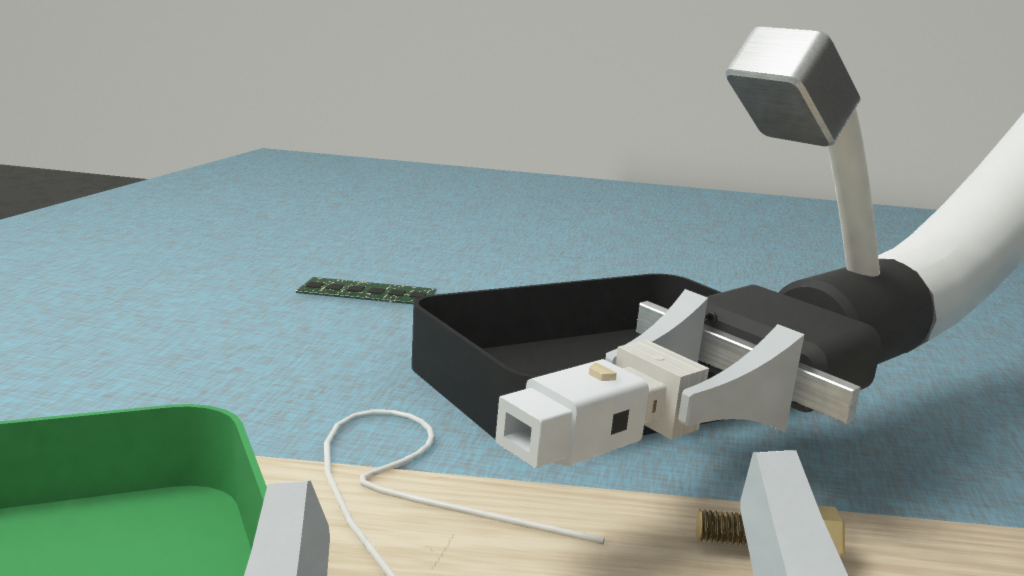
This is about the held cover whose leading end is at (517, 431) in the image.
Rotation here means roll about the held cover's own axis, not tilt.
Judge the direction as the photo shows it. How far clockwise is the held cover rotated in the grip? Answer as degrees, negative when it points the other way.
0
